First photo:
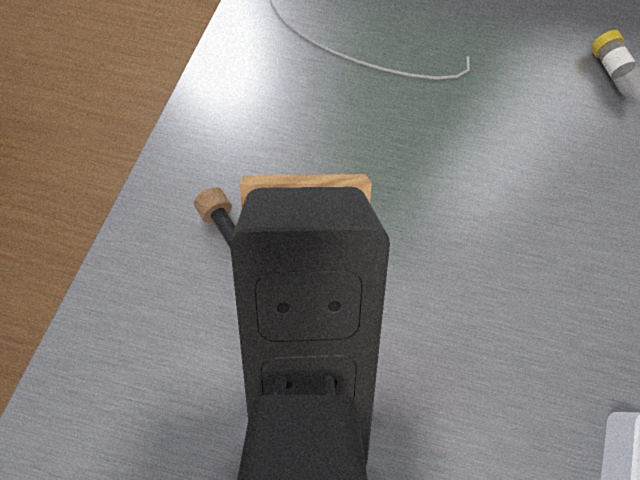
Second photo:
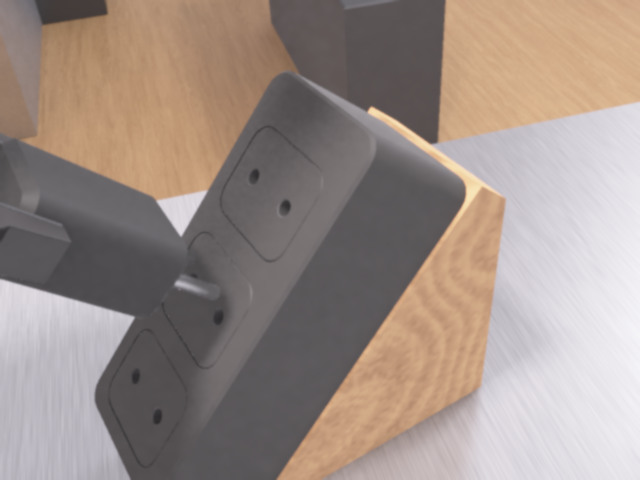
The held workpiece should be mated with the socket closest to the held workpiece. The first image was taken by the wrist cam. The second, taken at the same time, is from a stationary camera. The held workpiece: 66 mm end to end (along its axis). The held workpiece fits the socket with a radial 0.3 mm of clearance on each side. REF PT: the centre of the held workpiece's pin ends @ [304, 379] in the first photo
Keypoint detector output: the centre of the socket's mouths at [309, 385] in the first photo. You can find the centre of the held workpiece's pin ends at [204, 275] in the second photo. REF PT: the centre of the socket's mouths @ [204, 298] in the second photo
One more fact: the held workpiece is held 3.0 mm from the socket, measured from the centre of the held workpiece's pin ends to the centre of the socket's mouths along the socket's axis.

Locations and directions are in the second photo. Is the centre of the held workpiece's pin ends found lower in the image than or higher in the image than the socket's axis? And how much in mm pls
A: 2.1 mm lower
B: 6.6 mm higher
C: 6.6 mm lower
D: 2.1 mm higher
B

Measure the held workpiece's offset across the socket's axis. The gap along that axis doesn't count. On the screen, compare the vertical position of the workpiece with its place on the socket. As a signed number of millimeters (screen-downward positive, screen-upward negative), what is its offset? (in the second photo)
-6.6 mm

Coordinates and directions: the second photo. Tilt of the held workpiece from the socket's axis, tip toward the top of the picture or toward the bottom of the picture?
Down

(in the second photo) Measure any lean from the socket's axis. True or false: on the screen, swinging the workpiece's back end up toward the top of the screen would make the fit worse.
True

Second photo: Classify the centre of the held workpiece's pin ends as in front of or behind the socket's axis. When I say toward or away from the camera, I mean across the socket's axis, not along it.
In front

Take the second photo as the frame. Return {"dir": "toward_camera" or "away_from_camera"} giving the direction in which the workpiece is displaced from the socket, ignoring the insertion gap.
{"dir": "toward_camera"}

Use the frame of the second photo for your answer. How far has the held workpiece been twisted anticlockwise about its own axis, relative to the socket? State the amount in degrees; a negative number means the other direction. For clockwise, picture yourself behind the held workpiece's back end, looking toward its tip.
0

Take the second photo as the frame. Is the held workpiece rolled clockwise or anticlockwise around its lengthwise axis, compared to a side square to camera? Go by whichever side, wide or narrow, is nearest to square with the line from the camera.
Clockwise

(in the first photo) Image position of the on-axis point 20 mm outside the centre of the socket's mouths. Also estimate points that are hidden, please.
[311, 427]

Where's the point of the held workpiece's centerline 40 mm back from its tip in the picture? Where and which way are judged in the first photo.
[303, 473]

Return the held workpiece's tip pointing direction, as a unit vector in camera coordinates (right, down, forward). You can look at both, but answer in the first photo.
[-0.01, -0.36, 0.93]

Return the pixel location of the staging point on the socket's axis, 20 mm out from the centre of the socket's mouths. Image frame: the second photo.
[149, 286]

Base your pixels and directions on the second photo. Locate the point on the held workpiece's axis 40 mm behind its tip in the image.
[88, 234]

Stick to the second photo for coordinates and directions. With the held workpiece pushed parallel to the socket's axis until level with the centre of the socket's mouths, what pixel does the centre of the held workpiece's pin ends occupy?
[211, 277]

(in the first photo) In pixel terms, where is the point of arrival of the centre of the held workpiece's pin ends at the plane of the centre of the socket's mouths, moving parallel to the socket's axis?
[304, 373]
